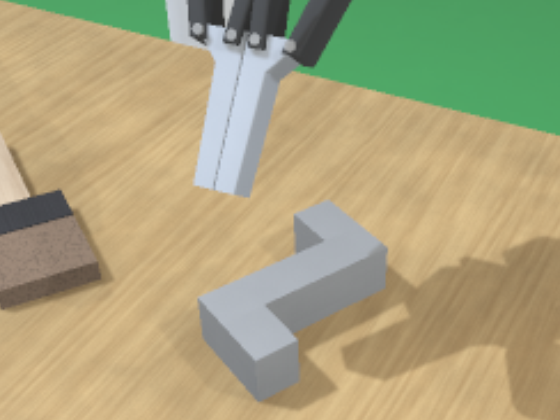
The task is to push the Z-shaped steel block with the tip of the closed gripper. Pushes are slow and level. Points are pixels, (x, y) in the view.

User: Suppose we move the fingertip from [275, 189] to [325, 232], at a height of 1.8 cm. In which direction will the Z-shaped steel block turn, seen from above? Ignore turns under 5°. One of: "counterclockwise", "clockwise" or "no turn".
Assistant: clockwise
